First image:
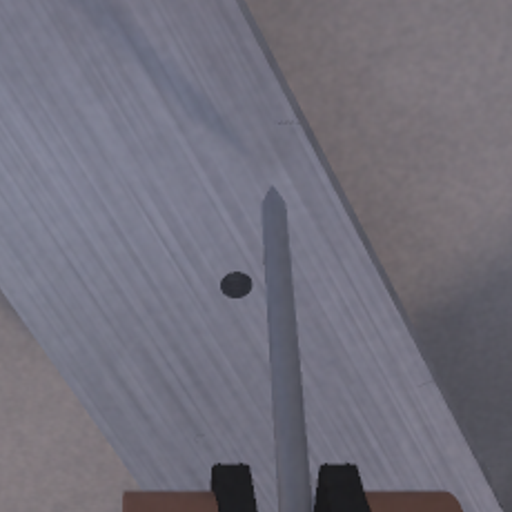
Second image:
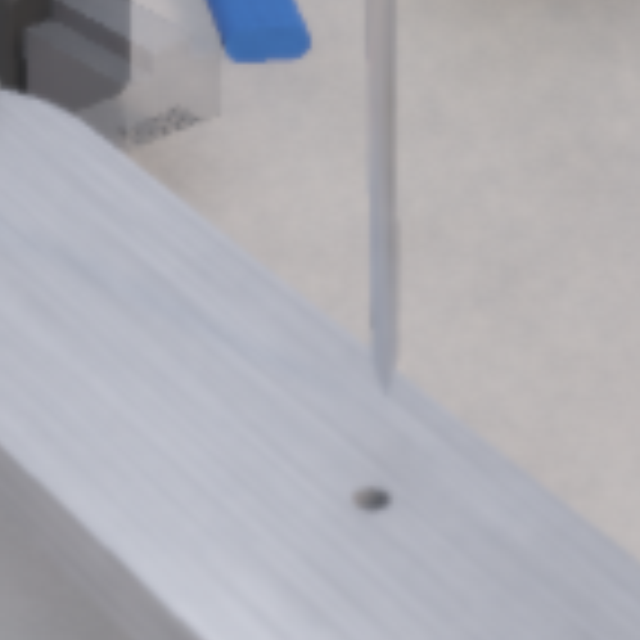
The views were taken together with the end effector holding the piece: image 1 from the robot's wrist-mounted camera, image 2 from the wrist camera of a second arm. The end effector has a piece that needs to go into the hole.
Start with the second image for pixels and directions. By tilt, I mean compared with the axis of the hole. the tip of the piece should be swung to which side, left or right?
left
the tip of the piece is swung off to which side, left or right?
right
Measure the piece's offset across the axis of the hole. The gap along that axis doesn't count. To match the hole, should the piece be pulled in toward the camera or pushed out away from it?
Pulled in
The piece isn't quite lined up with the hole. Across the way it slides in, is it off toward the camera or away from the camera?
away
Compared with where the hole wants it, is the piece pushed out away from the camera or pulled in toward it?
Pushed out
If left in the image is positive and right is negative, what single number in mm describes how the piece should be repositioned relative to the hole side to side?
+0.6 mm
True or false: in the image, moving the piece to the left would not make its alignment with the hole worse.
True
